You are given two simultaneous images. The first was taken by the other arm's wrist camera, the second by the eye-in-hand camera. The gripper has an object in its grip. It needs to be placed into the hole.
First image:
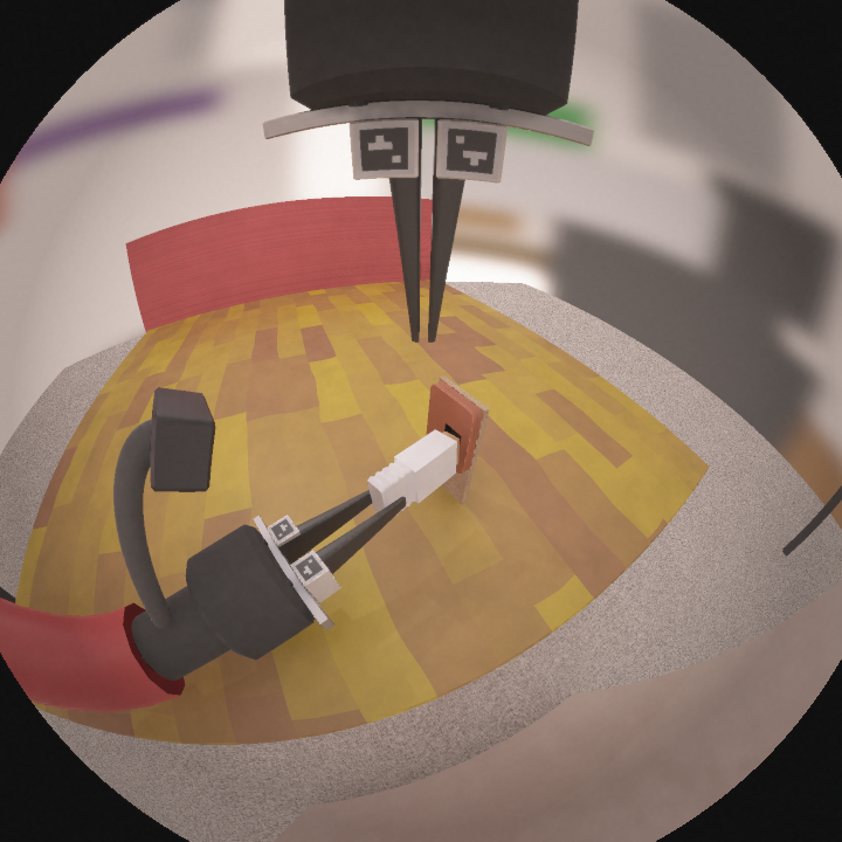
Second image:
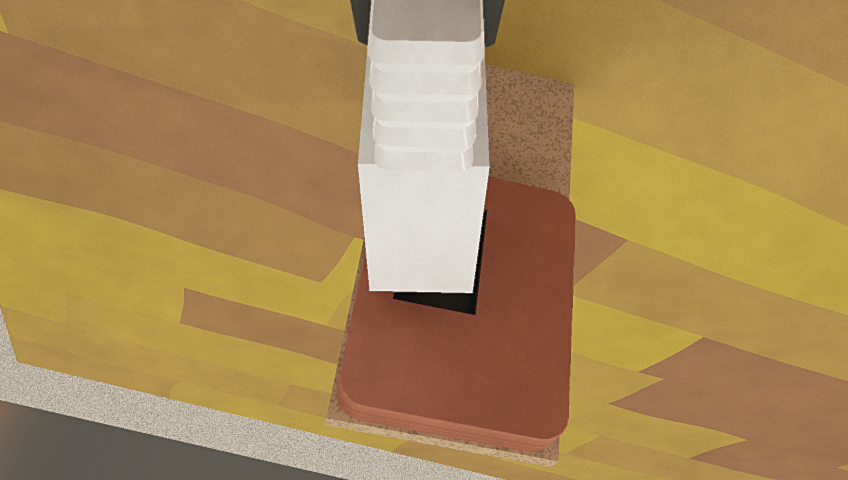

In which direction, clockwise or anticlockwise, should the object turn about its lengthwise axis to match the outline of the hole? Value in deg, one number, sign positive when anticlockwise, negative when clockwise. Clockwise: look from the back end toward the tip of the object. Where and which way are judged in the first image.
-7
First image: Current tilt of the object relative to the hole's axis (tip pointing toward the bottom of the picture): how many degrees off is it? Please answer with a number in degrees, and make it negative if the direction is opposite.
-9
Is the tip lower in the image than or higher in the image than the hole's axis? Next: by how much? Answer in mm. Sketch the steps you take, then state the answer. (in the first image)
Tip at (452, 446), hole at (451, 443)
Gap along the axis ≈ 3.1 mm
Pushed straight in, it lands at (455, 445)
Its miss has a component of 4.0 px toward the bottom of the picture
Scale that way ≈ 1.26 px/mm
Offset = 4.0 / 1.26 = 3.2 mm
Final answer: Lower, 3.2 mm
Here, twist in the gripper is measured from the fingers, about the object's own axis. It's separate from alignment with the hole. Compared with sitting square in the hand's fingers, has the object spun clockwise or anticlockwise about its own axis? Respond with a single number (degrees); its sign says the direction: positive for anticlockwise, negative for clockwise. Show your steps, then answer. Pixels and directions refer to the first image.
Across its tip, its midline runs from (445, 443) to (459, 450)
Square in the fingers, that would run from (445, 443) to (459, 450)
So it's rolled about 0°
Final answer: 0
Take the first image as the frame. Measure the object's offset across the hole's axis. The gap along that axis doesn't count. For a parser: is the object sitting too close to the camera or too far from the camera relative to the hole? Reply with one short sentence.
It is too close to the camera.
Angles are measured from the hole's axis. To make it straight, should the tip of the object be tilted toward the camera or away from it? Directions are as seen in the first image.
The tip should be tilted 4° toward the camera.
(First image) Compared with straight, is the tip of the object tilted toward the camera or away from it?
The tip is tilted 4° away from the camera.
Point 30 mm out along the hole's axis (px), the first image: (420, 457)
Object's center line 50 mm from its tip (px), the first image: (405, 481)
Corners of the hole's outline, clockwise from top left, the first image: (445, 423), (461, 436), (455, 462), (442, 448)
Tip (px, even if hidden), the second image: (421, 247)
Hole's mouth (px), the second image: (442, 252)
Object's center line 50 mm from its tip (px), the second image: (425, 88)
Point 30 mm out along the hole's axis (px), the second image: (470, 179)
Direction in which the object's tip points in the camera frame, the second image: [-0.01, 0.55, 0.83]
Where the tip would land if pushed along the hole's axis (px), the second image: (419, 253)
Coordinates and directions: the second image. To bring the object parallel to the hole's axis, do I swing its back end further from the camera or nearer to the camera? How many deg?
Nearer, 1°
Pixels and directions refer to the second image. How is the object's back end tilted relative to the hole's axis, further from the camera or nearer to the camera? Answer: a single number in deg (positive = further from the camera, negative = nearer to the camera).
1
